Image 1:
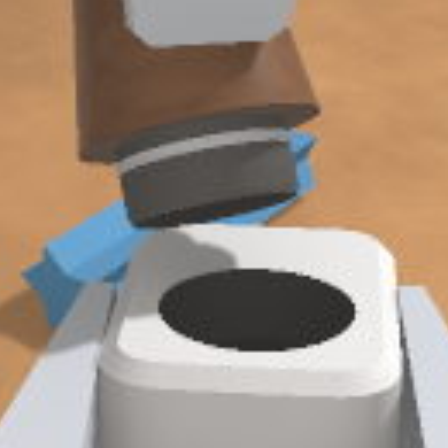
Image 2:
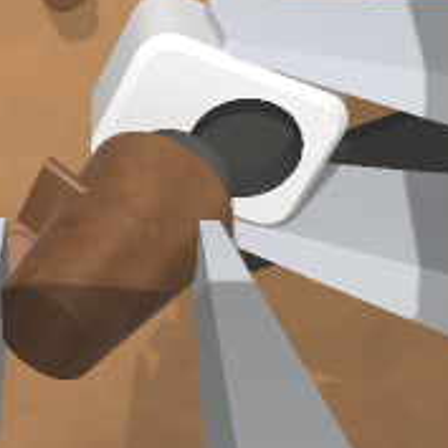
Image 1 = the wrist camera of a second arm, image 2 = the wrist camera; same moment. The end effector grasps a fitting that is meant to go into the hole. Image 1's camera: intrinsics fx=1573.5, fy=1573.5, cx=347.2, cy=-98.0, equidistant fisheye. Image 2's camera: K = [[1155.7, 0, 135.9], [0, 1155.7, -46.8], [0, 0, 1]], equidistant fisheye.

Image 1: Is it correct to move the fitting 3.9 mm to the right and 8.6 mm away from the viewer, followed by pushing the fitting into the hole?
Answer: No. That move goes the wrong way. Tilt the fitting's tail end 12.9° to the right and 27.8° toward the viewer, pivoting on its tip. Shift the fitting 3.9 mm to the right and 8.6 mm toward the viewer. Then slide it straight in.
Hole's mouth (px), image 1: (257, 308)
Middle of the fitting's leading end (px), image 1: (215, 211)
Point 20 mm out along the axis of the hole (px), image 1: (262, 93)
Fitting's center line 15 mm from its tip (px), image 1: (183, 56)
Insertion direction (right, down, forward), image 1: [-0.04, 0.98, 0.18]
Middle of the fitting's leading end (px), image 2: (183, 175)
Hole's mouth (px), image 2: (244, 149)
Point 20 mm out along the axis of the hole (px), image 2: (259, 229)
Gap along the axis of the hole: 5.8 mm
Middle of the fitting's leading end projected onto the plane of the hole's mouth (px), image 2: (180, 153)
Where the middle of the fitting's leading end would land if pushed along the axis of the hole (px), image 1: (214, 268)
